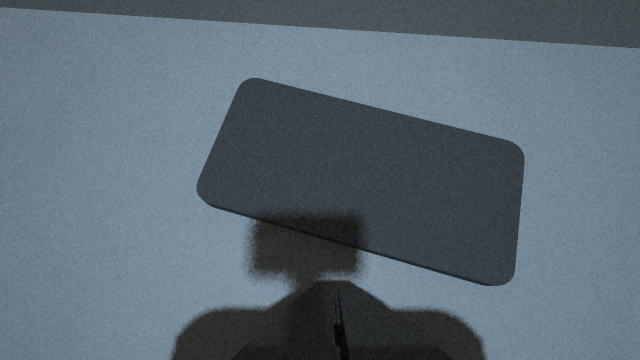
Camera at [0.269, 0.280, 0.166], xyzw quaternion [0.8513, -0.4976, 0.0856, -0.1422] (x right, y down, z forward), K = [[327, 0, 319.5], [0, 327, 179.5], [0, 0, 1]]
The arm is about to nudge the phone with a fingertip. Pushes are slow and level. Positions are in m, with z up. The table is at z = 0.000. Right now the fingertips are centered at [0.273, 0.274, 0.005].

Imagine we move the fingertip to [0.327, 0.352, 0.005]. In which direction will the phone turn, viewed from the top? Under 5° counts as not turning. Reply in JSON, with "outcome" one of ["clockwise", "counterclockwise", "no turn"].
{"outcome": "clockwise"}

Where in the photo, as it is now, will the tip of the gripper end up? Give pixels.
[256, 129]

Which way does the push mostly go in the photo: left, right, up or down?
up

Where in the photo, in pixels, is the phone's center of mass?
[362, 173]
